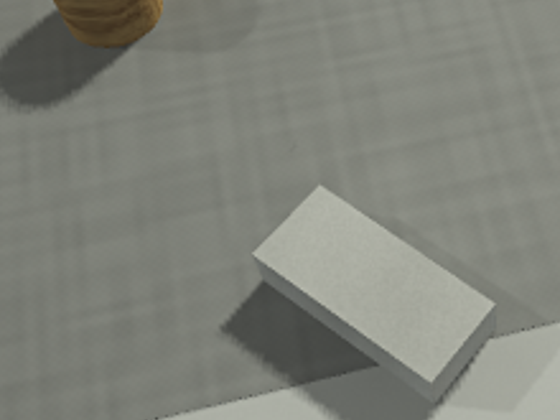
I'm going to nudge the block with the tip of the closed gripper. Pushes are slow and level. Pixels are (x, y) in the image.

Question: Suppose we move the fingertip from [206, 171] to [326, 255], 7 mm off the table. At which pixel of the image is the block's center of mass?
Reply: [375, 291]

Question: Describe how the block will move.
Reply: It slides along with almost no turn.
